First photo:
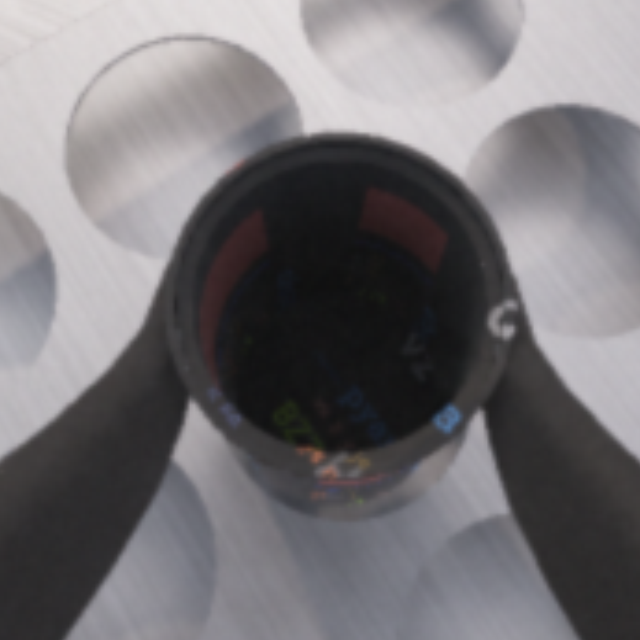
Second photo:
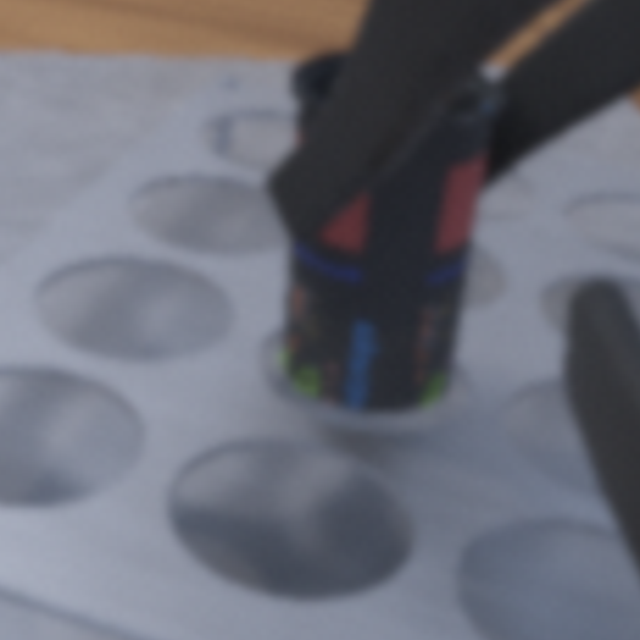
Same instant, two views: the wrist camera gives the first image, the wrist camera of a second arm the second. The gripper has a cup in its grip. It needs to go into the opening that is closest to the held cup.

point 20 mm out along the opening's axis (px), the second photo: (379, 270)
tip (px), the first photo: (336, 392)
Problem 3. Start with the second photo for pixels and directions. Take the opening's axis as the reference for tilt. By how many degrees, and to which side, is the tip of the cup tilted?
3° to the right
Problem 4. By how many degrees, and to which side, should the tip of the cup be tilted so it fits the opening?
3° to the left
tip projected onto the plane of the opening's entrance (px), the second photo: (365, 376)
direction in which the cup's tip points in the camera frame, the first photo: [-0.01, 0.45, 0.89]
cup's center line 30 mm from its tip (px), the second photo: (382, 211)
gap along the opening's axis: 2 mm
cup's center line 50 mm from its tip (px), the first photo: (339, 301)
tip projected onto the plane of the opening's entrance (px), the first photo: (336, 394)
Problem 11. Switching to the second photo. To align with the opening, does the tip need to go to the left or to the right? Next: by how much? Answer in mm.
0 mm
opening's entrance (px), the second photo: (363, 369)
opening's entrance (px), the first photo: (345, 381)
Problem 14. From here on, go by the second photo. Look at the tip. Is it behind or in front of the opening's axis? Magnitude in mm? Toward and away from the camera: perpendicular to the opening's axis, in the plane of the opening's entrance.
in front, 2 mm
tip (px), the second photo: (366, 365)
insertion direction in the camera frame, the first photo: [-0.04, 0.41, 0.91]
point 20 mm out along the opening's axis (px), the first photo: (352, 357)
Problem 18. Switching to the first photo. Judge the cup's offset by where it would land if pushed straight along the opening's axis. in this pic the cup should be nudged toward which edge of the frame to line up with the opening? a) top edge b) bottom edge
a
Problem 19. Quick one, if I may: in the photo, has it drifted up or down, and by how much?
Down, 2 mm
